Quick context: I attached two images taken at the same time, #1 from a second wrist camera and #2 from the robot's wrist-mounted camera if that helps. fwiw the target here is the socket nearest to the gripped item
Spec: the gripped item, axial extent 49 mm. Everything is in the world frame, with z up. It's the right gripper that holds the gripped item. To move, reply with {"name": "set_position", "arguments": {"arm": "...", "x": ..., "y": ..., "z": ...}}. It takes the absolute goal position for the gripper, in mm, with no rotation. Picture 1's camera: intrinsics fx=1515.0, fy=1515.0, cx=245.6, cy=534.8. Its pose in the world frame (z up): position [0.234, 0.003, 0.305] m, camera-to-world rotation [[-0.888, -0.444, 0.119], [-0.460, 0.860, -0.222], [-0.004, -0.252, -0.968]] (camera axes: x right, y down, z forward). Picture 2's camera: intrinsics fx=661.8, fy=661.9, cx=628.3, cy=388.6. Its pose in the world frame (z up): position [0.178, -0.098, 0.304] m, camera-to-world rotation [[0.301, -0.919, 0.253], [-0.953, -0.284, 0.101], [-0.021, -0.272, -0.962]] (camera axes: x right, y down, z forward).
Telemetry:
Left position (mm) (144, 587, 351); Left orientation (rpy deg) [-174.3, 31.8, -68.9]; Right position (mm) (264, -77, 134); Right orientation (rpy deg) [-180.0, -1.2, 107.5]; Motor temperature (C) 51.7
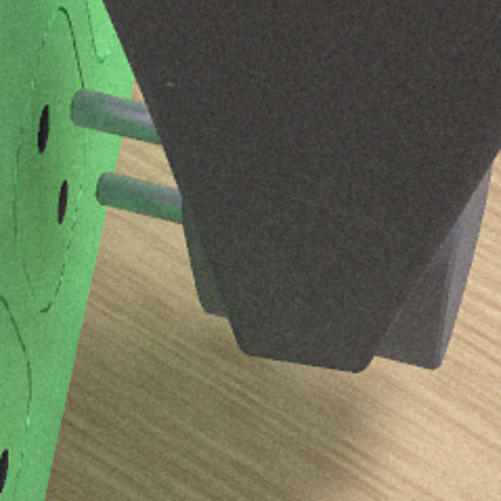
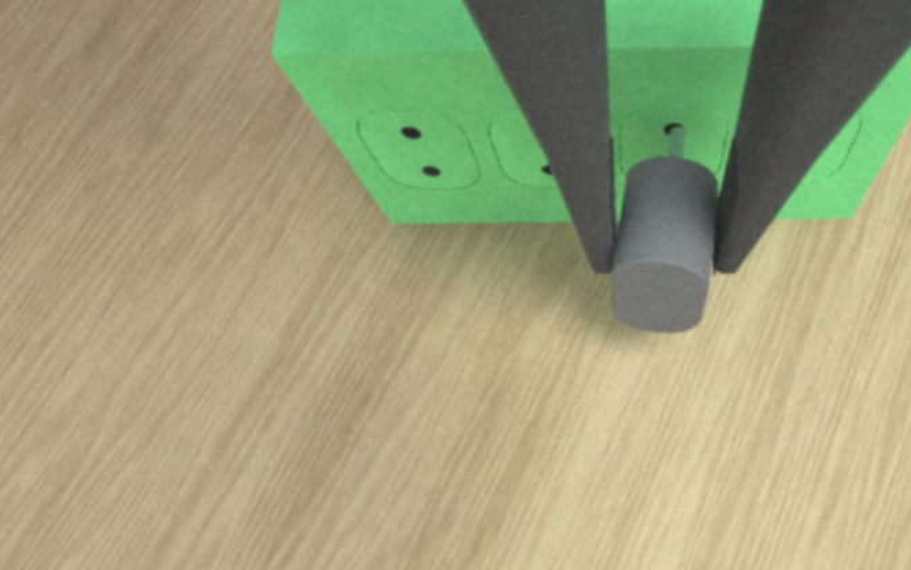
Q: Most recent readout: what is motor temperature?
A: 51.7 C
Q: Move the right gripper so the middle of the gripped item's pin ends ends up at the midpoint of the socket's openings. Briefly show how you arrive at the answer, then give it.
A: Now at (264, -77, 134)
Move by (4, 2, -5)
x: 264 + 4 = 268
y: -77 + 2 = -75
z: 134 - 5 = 129
Answer: {"name": "set_position", "arguments": {"arm": "right", "x": 268, "y": -75, "z": 129}}
